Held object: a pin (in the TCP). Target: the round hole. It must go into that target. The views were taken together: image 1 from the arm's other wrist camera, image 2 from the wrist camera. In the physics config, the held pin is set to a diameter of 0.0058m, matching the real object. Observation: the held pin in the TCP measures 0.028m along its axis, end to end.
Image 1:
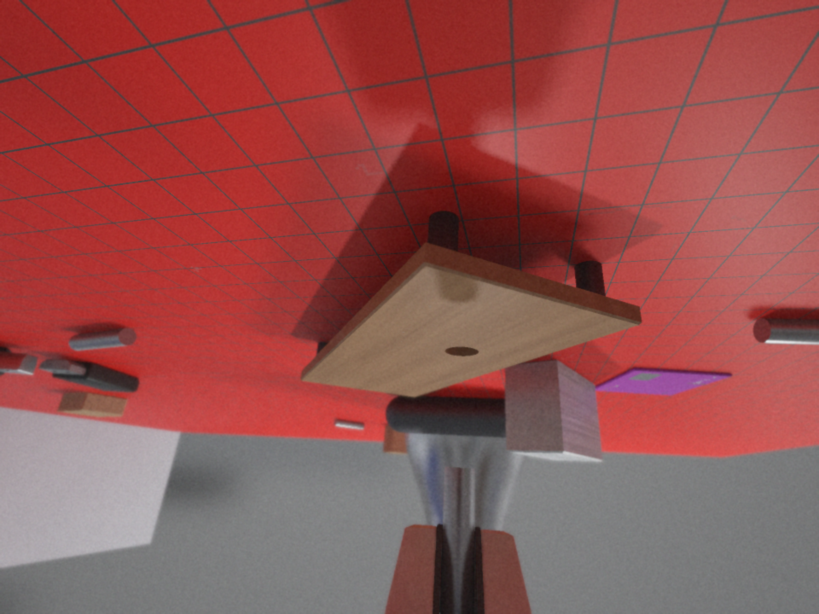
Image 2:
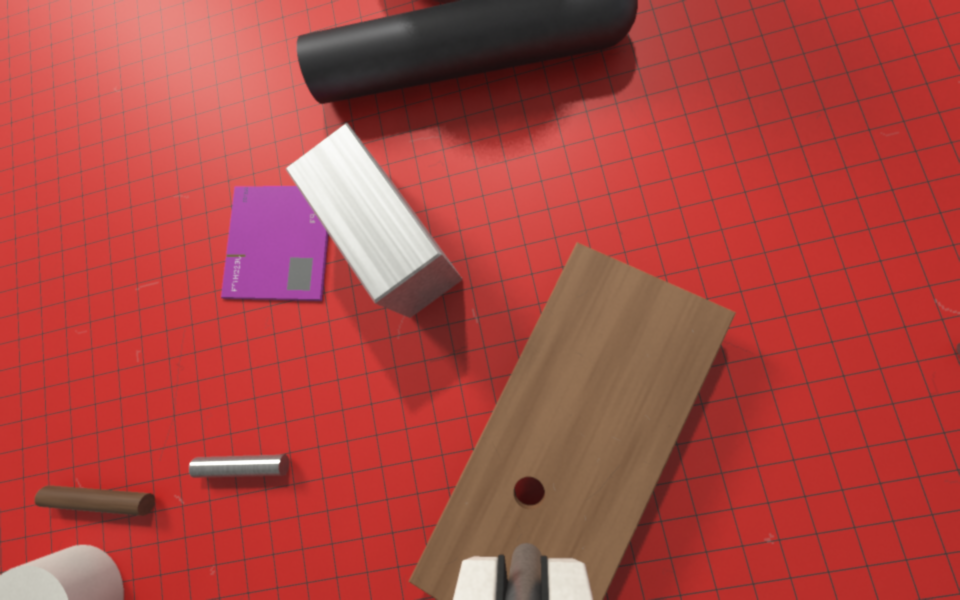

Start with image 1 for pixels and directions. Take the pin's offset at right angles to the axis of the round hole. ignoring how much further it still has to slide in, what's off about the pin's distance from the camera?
it's too close
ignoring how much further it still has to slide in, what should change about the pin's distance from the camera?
make it farther
